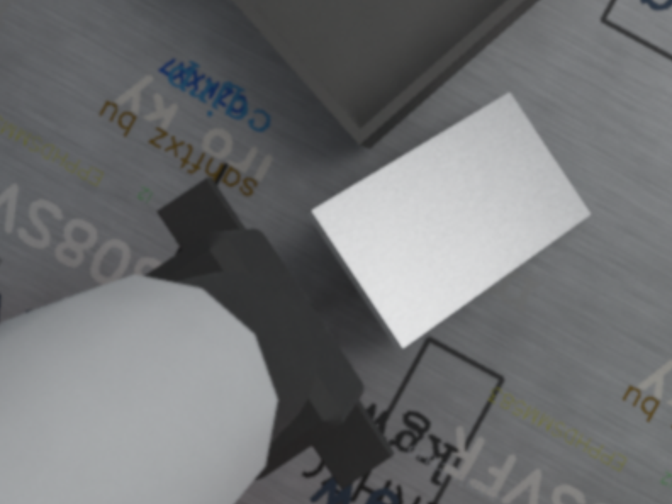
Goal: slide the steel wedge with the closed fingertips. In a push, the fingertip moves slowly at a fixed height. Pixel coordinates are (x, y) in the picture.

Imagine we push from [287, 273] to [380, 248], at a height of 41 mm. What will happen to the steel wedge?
It slides along with almost no turn.
